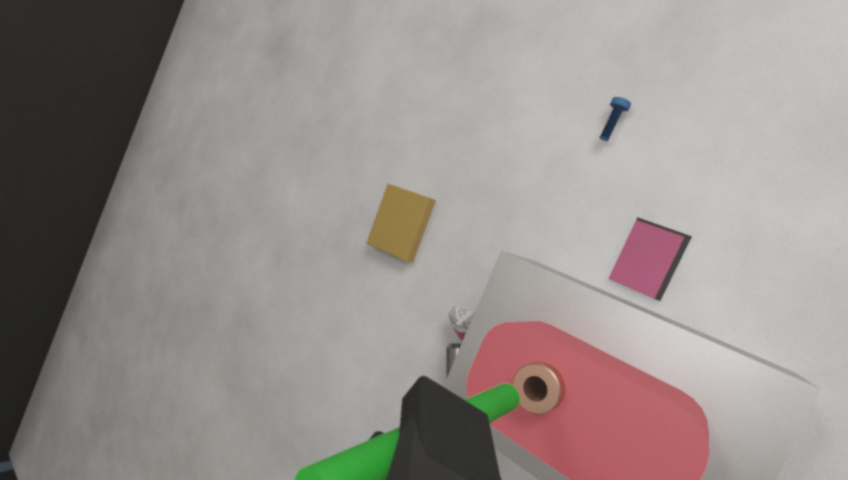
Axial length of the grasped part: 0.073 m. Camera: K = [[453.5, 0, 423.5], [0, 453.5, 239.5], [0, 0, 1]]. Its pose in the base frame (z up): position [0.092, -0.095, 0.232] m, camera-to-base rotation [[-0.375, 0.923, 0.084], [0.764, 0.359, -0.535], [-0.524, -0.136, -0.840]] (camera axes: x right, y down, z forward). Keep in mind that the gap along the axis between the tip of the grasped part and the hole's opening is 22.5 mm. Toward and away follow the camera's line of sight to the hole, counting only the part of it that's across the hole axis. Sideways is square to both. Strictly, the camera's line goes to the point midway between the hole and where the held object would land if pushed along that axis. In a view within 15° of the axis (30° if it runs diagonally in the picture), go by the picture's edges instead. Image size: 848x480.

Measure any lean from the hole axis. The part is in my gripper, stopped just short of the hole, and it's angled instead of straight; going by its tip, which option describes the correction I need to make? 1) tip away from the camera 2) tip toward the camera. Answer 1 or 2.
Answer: 1
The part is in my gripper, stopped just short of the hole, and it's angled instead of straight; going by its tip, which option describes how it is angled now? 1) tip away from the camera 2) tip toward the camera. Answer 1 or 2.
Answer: 2
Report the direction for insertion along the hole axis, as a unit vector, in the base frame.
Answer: [0.00, 0.00, -1.00]
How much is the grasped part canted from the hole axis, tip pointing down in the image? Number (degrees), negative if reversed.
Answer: -1.5
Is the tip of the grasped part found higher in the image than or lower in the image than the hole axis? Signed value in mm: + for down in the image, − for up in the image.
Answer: -1.0
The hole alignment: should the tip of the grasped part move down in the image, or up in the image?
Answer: down
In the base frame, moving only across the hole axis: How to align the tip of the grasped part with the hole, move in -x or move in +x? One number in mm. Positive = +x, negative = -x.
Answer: 0.3
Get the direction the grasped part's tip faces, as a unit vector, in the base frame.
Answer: [-0.07, 0.03, -1.00]
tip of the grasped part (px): (507, 396)
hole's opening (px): (535, 388)
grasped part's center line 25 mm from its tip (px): (463, 418)
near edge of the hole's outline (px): (546, 384)
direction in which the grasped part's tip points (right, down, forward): [0.57, 0.08, 0.82]
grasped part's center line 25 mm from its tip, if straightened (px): (468, 413)
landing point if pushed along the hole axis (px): (532, 386)
